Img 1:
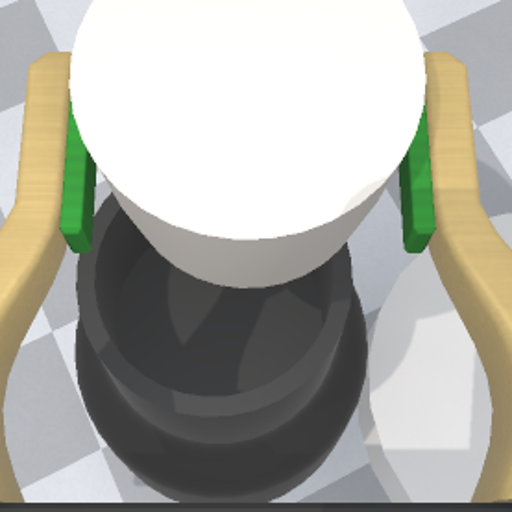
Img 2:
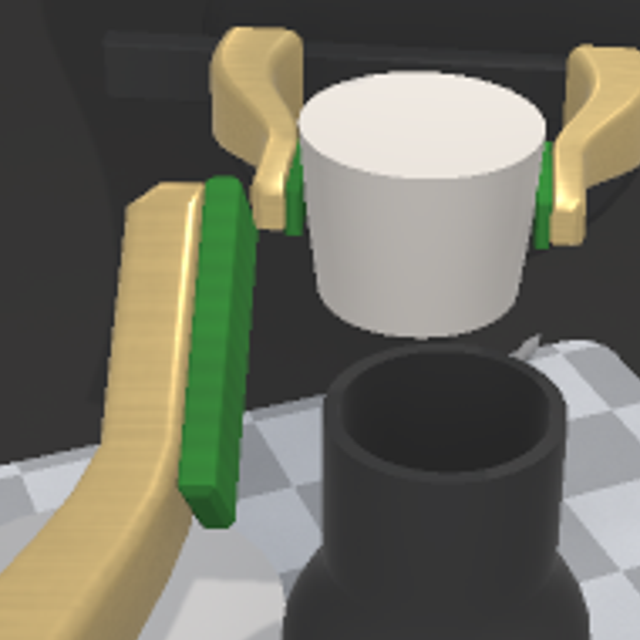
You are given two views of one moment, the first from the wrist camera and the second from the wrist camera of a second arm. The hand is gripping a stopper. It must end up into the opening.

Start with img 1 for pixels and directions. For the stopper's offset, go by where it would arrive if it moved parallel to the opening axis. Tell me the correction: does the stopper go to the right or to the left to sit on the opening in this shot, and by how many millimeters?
To the left, 5.1 millimeters

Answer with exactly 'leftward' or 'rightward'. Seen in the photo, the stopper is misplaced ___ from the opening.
rightward

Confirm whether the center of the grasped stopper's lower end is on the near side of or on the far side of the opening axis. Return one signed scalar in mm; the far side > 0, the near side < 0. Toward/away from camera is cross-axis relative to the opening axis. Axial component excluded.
5.6

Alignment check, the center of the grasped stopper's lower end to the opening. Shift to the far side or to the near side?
Near side
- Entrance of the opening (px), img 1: [214, 273]
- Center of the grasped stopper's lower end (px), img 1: [247, 167]
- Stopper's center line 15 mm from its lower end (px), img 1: [247, 118]
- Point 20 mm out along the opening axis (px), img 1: [209, 230]
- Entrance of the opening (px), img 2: [445, 408]
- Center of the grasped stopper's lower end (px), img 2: [418, 284]
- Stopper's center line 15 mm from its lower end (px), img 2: [420, 197]
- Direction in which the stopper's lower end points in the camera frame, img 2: [-0.06, 0.87, 0.49]
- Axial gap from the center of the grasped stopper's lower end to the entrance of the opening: 26.8 mm
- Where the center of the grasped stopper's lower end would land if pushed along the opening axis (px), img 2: [414, 428]
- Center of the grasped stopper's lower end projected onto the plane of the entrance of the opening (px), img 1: [247, 234]
